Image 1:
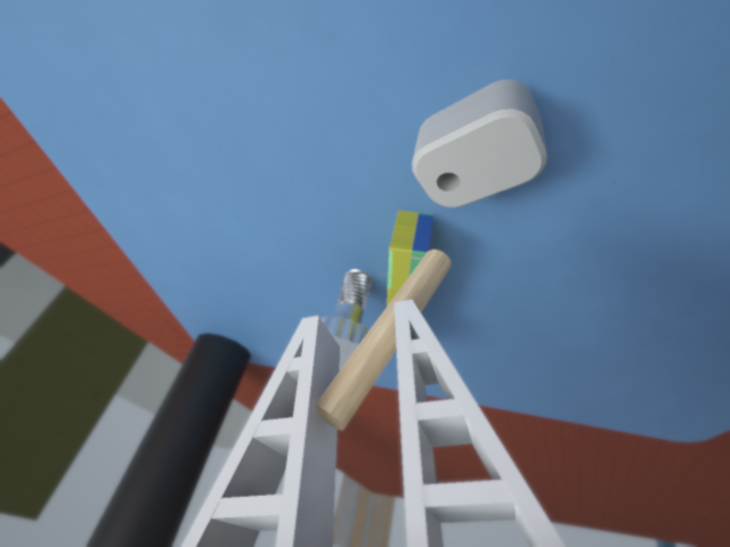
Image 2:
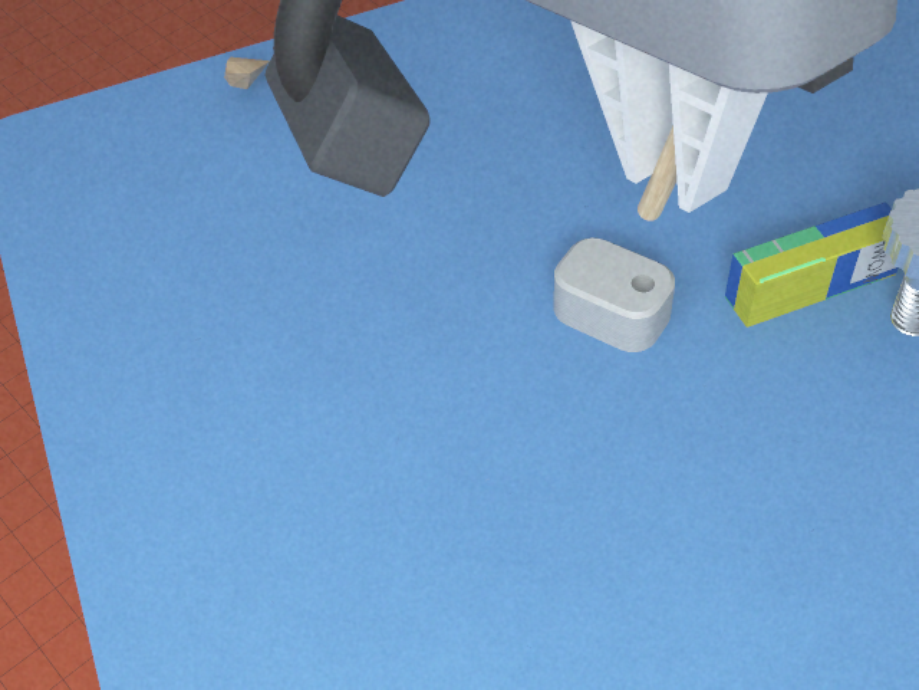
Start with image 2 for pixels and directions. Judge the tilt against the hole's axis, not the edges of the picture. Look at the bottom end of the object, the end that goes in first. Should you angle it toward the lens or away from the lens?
toward
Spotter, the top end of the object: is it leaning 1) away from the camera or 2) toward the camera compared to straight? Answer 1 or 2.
2
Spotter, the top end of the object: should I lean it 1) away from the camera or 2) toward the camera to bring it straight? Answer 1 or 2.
1
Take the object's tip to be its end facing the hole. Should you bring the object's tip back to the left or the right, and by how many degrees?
The right, 8°
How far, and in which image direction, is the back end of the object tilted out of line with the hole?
8° to the right
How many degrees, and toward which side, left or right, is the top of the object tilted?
8 degrees, right
